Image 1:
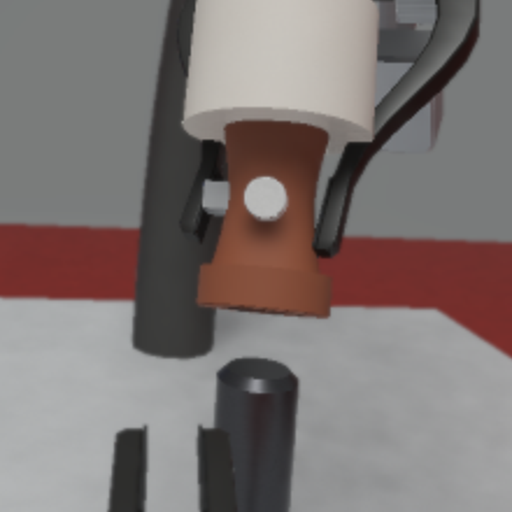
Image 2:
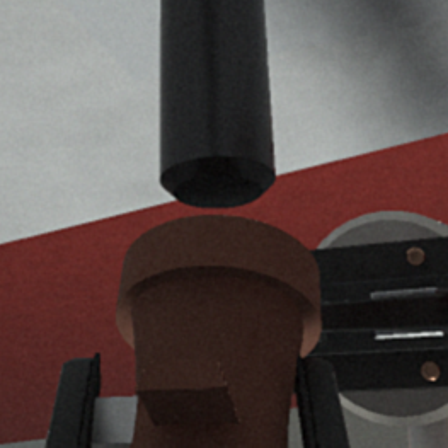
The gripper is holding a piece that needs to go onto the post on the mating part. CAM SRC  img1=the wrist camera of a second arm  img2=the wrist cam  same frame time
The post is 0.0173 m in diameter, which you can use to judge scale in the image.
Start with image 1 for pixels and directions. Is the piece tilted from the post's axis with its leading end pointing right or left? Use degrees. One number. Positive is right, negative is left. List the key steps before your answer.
Leading end at (262, 311)
50 mm back along its center line: (280, 81)
If it were straight, that would be at (279, 69)
The difference has a component of 1.8 px right
At about 4.78 px/mm, that's 1.8 / 4.78 = 0.4 mm
Its back end leans asin(0.4 / 50) = 0° that way
Answer: 0
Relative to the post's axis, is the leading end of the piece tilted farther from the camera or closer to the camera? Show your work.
If it were straight, the piece would be seen about 74° from end-on
It's seen about 92° from end-on
Its back end leans 92 - 74 = 18° farther from the camera, so its leading end points closer to the camera
Answer: closer
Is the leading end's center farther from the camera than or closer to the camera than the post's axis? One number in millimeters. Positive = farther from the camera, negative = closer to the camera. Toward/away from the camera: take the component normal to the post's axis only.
0.0
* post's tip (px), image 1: (258, 368)
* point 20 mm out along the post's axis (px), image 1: (265, 273)
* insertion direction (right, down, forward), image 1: [-0.06, 0.99, 0.08]
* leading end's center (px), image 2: (220, 273)
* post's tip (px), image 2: (218, 192)
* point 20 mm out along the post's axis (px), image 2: (222, 331)
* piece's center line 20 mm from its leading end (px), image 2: (212, 411)
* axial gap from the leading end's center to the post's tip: 12.0 mm
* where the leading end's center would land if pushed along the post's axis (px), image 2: (218, 192)
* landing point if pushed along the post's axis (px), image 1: (258, 368)
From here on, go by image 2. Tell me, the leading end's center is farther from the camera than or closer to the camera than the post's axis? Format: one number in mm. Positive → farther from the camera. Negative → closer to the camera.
0.0
